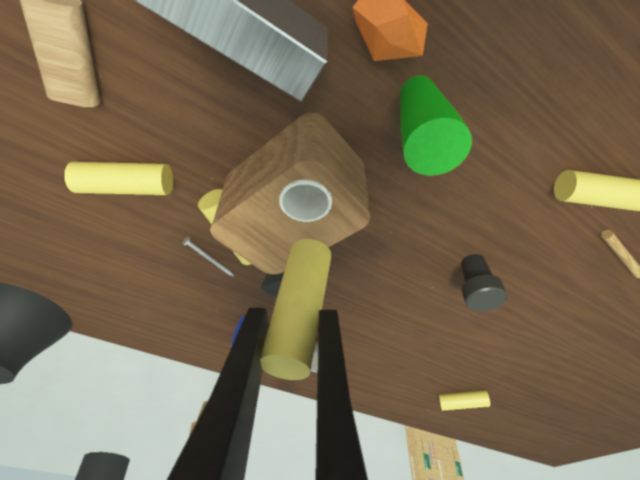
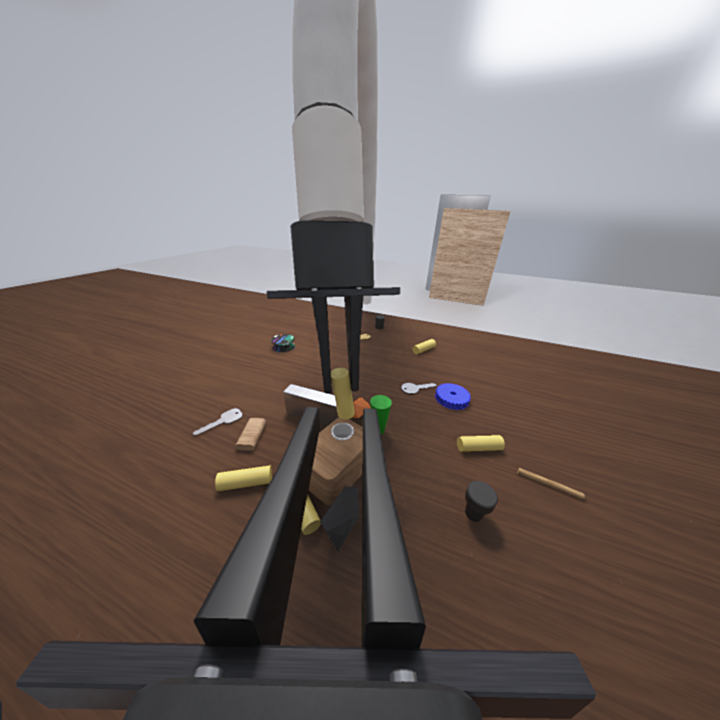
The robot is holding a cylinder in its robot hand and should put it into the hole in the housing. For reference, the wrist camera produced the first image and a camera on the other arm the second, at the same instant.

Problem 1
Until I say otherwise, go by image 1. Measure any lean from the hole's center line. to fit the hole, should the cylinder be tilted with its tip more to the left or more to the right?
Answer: left

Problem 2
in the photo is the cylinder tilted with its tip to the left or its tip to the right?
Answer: right

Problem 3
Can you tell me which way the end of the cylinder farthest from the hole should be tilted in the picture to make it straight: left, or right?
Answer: Right

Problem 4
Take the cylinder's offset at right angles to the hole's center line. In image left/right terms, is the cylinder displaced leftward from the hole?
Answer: No

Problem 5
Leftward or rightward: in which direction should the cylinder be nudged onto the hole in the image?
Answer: Leftward

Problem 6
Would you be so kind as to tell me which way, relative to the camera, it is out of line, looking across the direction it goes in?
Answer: Away from the camera

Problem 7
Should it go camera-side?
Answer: Yes.
